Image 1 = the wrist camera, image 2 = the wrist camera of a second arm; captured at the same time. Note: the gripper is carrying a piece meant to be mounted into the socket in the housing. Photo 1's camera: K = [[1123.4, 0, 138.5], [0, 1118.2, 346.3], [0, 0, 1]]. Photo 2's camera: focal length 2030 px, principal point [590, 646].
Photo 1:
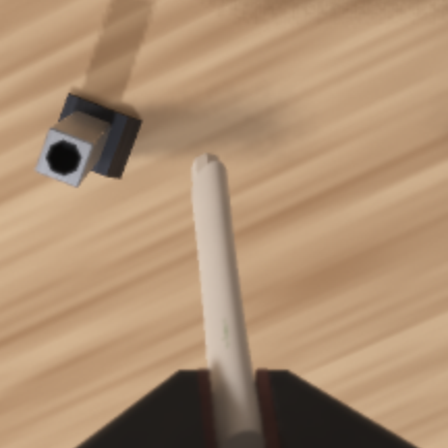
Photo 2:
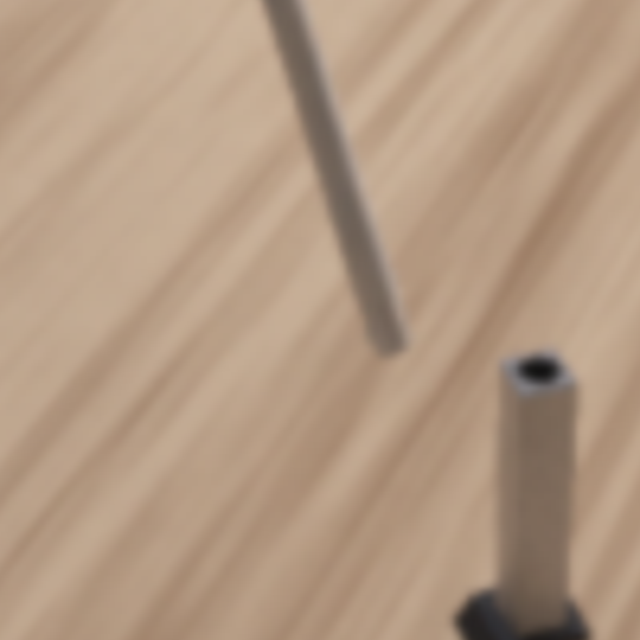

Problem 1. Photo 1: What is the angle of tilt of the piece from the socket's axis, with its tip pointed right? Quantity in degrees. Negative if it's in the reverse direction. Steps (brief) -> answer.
Tip at [207, 164]
50 mm back along its center line: [225, 335]
If it were straight, that would be at [211, 209]
The difference has a component of 17.4 px right
At about 7.71 px/mm, that's 17.4 / 7.71 = 2.3 mm
Its rear end leans asin(2.3 / 50) = 3° that way, so its tip points left
Final answer: -3

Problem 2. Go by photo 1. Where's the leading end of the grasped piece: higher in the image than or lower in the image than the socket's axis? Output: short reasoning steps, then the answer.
Tip at [207, 164], socket at [63, 157]
Gap along the axis ≈ 17.2 mm
Pushed straight in, it lands at [206, 154]
Its miss has a component of 4.3 px toward the top of the picture
Scale that way ≈ 5.43 px/mm
Offset = 4.3 / 5.43 = 0.8 mm
Final answer: higher

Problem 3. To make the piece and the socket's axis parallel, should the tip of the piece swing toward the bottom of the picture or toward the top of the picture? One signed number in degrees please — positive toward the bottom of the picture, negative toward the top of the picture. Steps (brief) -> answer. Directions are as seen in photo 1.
Tip at [207, 164]
50 mm back along its center line: [225, 335]
If it were straight, that would be at [211, 209]
The difference has a component of 130.6 px toward the bottom of the picture
At about 7.5 px/mm, that's 130.6 / 7.5 = 17.4 mm
Its rear end leans asin(17.4 / 50) = 20° that way, so its tip points toward the top of the picture
Final answer: 20
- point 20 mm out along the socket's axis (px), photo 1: [50, 170]
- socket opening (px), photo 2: [538, 370]
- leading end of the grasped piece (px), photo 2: [393, 349]
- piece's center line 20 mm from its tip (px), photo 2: [346, 200]
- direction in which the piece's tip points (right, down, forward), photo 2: [0.23, 0.82, 0.52]
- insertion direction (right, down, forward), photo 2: [-0.05, 0.70, 0.71]
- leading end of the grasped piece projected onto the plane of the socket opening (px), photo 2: [396, 454]

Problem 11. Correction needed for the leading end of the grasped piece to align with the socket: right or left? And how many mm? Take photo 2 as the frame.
19.1 mm right

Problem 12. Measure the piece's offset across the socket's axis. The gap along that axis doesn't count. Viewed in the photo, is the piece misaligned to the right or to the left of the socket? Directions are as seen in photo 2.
Left
